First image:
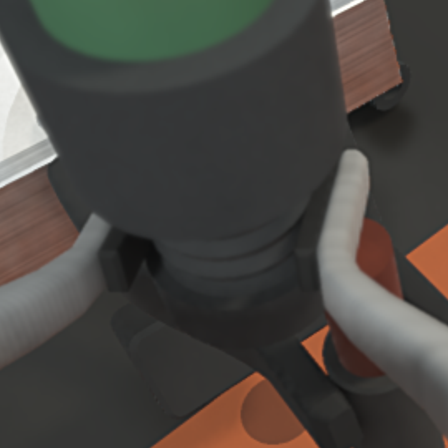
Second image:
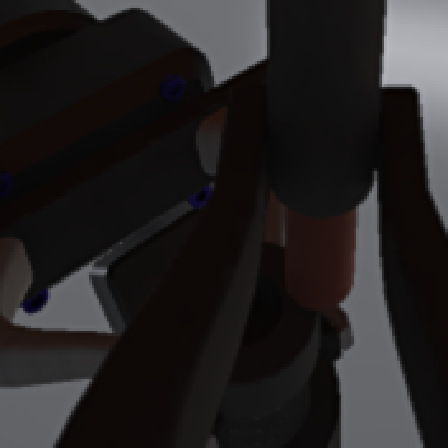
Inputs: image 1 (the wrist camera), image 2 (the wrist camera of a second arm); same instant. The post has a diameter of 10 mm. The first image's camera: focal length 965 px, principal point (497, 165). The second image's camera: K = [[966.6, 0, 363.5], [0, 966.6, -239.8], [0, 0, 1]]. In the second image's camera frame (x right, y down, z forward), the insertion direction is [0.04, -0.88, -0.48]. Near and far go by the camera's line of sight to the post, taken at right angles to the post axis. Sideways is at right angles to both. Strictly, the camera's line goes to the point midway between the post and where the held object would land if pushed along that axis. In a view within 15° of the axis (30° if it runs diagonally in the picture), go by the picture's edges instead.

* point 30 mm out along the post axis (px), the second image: (316, 394)
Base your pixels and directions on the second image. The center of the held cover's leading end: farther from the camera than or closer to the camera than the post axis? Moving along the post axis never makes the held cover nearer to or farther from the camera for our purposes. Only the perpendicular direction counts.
closer
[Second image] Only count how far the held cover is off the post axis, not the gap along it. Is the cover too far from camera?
No
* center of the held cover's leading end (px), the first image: (254, 271)
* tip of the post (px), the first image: (349, 250)
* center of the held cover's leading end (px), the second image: (244, 307)
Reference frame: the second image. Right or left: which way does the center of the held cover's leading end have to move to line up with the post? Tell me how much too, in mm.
10.5 mm right
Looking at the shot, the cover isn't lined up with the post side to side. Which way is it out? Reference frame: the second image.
Left
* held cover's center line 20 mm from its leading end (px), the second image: (252, 384)
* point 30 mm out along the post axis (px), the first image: (302, 65)
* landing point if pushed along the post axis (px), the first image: (255, 274)
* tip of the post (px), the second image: (319, 276)
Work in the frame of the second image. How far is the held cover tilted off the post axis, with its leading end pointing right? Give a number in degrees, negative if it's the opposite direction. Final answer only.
-2
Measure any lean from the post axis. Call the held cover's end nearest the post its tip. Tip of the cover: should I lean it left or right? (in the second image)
Right.
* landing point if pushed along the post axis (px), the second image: (244, 304)
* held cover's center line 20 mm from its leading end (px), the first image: (218, 158)
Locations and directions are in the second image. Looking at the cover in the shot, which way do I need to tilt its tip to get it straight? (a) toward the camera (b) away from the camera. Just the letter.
b
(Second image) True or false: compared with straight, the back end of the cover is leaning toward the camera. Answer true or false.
false
